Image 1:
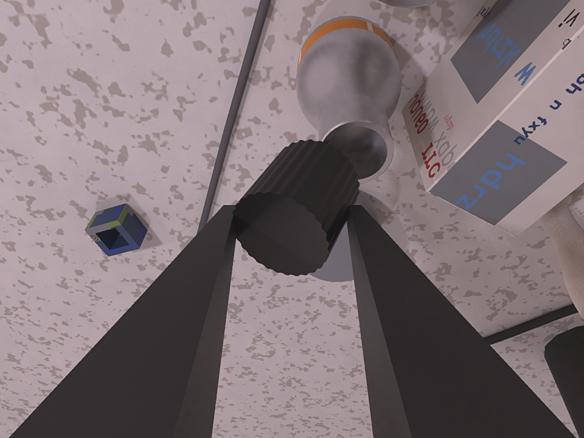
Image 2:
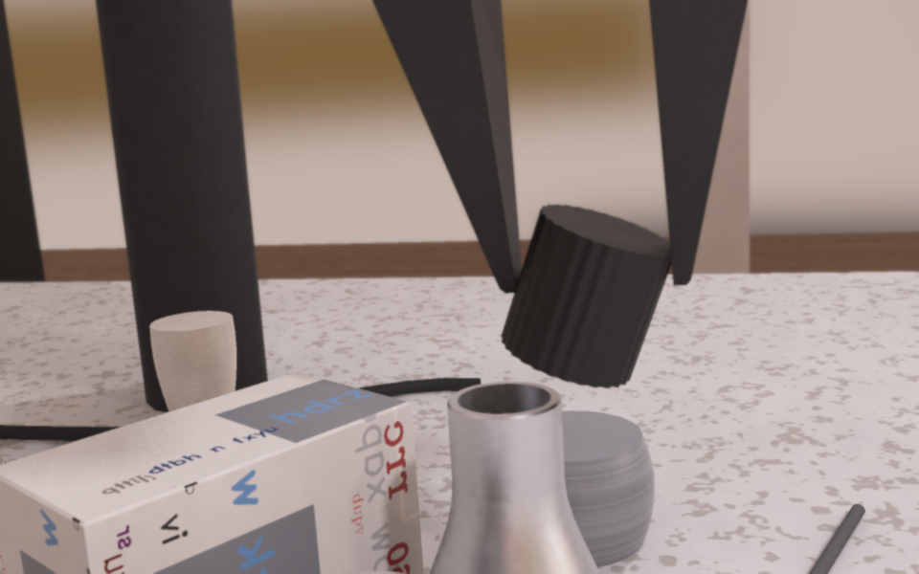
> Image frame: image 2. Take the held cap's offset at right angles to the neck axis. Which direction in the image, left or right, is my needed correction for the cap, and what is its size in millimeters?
Left, 12.6 mm
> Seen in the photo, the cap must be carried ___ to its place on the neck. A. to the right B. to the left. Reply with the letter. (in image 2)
B
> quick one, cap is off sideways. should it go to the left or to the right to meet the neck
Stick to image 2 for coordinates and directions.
to the left
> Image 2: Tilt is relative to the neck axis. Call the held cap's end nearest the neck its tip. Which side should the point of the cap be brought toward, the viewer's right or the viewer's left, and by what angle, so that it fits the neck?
The viewer's right, 19°
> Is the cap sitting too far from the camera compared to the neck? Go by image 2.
Yes
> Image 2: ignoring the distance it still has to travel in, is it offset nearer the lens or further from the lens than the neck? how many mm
further from the lens, 2.1 mm
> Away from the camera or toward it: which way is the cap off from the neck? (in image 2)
away
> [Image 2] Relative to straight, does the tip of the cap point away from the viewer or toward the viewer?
away
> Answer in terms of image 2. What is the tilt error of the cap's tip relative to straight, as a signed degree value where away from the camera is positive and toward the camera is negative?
+5°
